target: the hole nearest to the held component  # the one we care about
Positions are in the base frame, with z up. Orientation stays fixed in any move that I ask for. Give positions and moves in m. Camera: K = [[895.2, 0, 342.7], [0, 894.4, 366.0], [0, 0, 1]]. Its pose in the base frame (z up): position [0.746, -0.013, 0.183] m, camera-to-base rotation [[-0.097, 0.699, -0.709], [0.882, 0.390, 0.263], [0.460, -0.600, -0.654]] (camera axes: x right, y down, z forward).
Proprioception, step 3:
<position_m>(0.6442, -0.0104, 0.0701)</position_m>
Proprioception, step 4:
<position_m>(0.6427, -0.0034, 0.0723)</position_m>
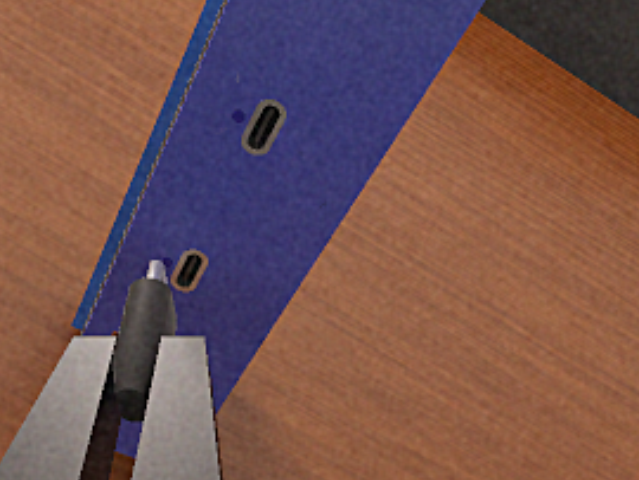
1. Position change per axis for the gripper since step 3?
(-0.0015, 0.0070, 0.0022)

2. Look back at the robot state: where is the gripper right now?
(0.6427, -0.0034, 0.0723)

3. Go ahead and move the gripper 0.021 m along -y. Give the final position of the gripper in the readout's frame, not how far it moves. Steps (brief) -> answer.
Now at (0.6427, -0.0034, 0.0723)
Move by (0.0000, -0.0210, 0.0000)
x: 0.6427 + 0.0000 = 0.6427
y: -0.0034 - 0.0210 = -0.0244
z: 0.0723 + 0.0000 = 0.0723
Final answer: (0.6427, -0.0244, 0.0723)
